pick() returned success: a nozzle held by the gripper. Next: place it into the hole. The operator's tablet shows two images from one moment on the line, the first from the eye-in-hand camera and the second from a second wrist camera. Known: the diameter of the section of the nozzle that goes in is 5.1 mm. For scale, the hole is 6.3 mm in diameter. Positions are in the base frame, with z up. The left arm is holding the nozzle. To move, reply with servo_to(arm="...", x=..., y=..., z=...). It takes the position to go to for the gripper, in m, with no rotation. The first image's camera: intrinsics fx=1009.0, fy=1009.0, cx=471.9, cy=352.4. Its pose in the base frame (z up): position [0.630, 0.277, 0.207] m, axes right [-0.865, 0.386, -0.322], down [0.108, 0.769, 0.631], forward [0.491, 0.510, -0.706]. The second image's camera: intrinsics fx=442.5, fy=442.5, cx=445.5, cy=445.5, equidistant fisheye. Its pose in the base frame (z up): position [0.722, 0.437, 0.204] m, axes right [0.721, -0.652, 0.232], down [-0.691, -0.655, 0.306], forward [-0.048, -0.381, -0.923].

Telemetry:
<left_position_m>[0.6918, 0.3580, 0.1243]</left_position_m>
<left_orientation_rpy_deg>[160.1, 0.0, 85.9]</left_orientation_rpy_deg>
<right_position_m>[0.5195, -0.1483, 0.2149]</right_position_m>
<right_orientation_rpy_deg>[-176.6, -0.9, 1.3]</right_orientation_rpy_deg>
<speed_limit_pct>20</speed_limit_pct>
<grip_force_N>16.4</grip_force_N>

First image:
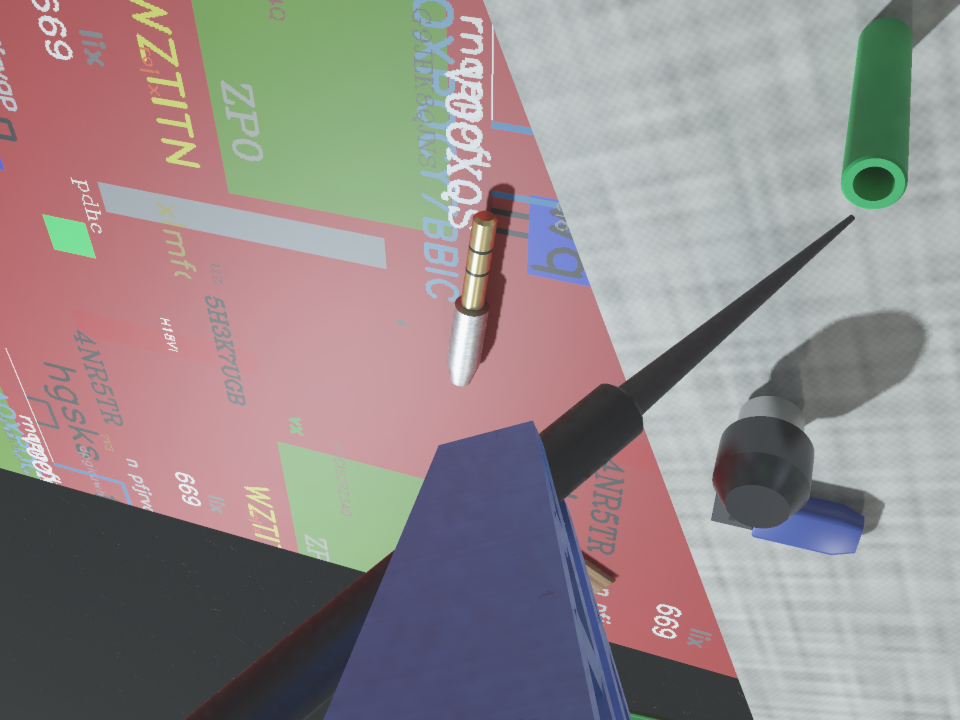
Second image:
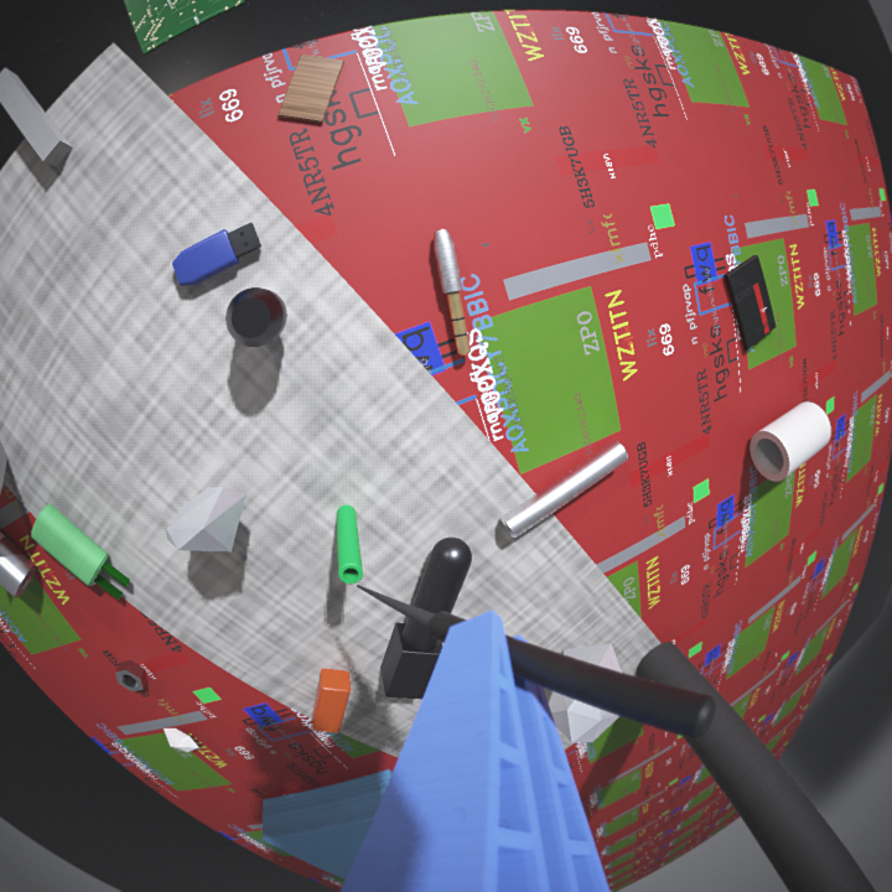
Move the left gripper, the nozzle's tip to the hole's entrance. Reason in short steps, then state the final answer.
Now at [0.6918, 0.3580, 0.1243]
Move by [-0.0026, 0.0006, -0.0102]
x: 0.6918 - 0.0026 = 0.6892
y: 0.3580 + 0.0006 = 0.3586
z: 0.1243 - 0.0102 = 0.1141
Answer: servo_to(arm="left", x=0.6892, y=0.3586, z=0.1141)
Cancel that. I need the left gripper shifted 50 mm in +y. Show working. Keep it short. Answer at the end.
Now at [0.6918, 0.3580, 0.1243]
Move by [0.0000, 0.0500, 0.0000]
x: 0.6918 + 0.0000 = 0.6918
y: 0.3580 + 0.0500 = 0.4080
z: 0.1243 + 0.0000 = 0.1243
Answer: servo_to(arm="left", x=0.6918, y=0.4080, z=0.1243)
